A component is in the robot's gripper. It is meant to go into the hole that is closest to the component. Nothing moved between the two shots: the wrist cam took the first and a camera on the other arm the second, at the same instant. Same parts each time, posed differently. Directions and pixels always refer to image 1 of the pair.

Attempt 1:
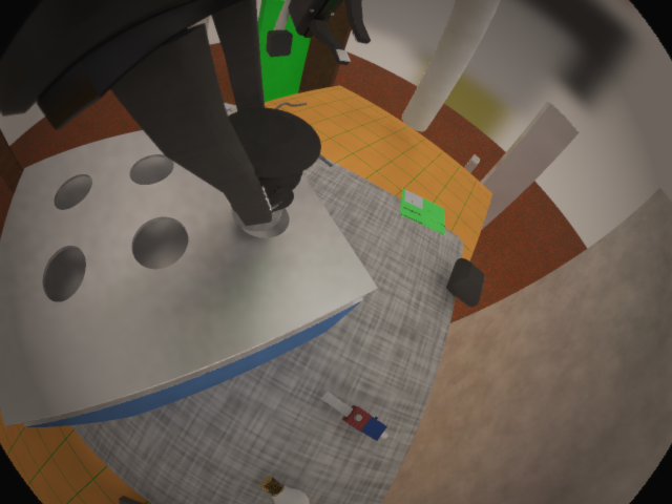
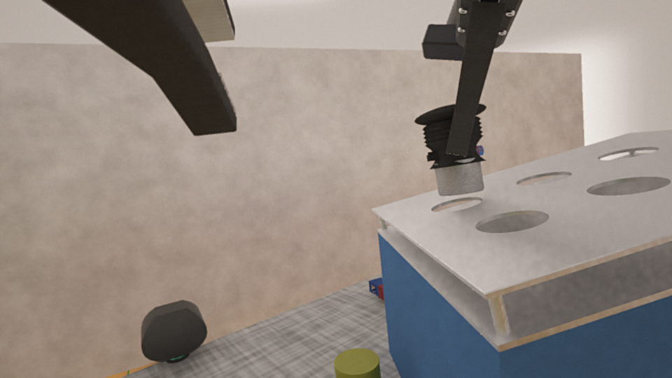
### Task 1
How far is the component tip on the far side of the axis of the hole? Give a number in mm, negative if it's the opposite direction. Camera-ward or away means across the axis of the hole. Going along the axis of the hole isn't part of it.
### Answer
-3.5
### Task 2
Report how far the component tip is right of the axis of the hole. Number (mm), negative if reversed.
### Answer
-4.4
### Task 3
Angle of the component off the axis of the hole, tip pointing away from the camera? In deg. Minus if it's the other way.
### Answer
7
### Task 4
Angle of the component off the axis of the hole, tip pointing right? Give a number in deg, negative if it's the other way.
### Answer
4
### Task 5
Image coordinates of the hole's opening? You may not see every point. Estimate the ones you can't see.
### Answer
[262, 215]
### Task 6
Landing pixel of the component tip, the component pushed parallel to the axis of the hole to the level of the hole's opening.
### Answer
[254, 218]
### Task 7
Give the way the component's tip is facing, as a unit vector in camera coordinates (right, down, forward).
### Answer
[-0.33, 0.44, 0.83]

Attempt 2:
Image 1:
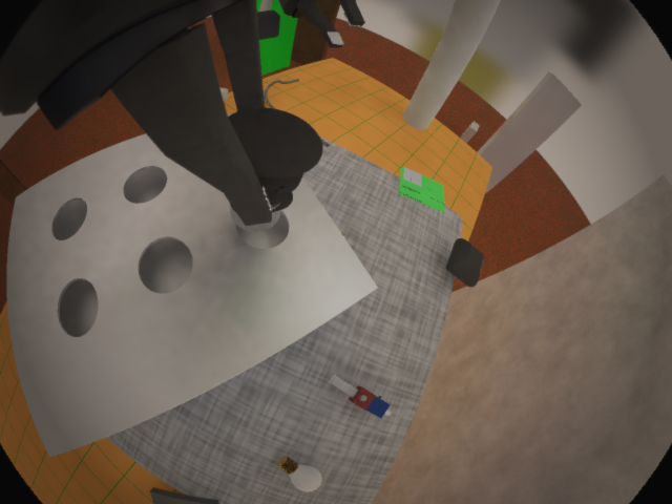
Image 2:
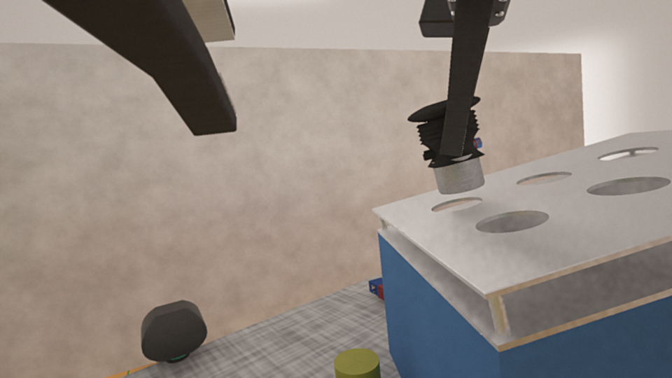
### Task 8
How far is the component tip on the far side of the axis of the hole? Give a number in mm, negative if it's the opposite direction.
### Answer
1.2
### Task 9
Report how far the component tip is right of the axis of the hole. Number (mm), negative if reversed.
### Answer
-6.3
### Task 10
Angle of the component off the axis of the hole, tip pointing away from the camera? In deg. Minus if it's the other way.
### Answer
0
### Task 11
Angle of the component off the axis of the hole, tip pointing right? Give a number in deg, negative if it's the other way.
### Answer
0
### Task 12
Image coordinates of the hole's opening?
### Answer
[262, 224]
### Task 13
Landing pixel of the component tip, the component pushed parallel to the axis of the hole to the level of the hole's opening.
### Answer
[253, 220]
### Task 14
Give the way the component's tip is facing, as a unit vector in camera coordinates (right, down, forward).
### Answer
[-0.37, 0.44, 0.82]

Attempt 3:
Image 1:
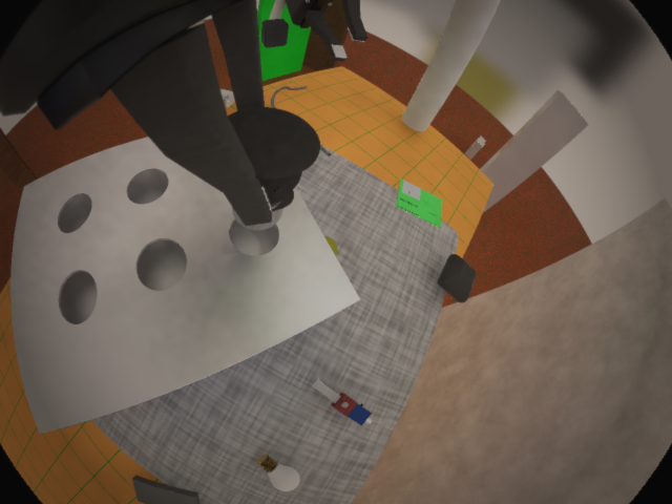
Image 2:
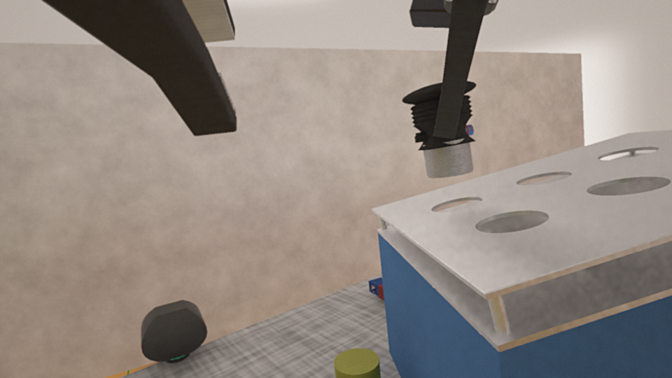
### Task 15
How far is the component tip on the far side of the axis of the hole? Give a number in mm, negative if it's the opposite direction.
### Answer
2.5
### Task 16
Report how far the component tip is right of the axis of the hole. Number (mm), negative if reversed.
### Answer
-1.3
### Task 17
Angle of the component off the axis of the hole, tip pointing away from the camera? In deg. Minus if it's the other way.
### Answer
2
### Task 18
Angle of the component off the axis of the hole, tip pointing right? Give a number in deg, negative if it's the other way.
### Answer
5
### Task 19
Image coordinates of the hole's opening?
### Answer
[254, 232]
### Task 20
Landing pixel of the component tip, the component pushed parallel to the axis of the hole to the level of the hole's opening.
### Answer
[253, 228]
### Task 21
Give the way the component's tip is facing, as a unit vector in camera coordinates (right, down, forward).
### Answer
[-0.32, 0.42, 0.85]
